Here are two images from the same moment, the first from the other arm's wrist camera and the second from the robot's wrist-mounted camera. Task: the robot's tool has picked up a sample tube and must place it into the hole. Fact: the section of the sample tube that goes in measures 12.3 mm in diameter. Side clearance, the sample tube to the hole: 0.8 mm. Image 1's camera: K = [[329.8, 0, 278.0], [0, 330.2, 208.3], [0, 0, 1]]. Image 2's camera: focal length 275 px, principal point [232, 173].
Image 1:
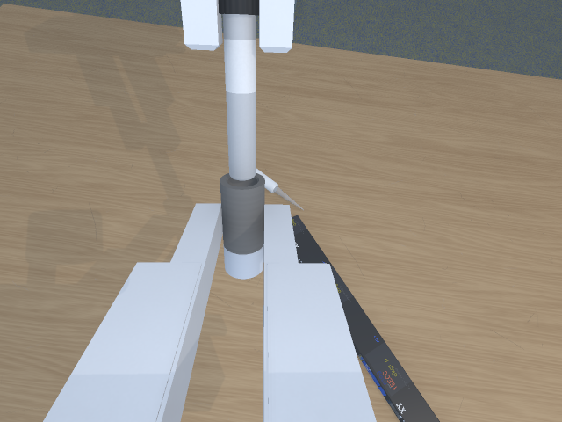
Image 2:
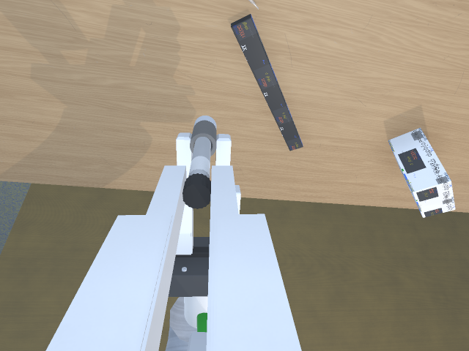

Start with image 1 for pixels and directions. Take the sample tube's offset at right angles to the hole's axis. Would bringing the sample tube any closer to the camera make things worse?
No
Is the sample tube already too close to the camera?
No
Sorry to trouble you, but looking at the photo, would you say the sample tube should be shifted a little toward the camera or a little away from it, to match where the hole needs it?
toward
